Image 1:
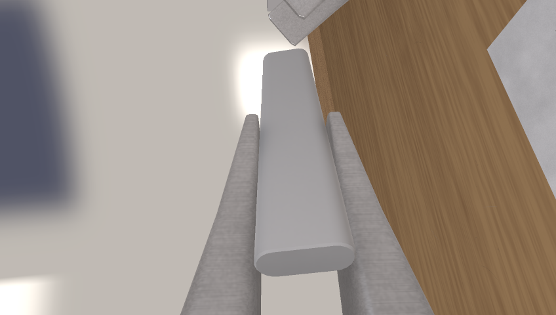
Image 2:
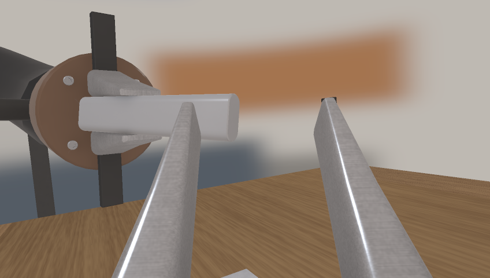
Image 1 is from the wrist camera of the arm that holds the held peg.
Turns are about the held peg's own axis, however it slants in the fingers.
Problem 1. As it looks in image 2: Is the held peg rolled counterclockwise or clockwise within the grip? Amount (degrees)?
Clockwise, 7 deg
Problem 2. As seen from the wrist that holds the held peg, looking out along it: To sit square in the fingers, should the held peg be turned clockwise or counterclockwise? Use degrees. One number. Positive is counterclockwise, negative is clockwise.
-7
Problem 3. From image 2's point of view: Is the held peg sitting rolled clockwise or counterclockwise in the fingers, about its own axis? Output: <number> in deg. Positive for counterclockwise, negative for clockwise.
-7
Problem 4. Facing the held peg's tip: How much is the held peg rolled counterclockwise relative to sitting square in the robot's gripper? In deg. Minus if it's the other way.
-7
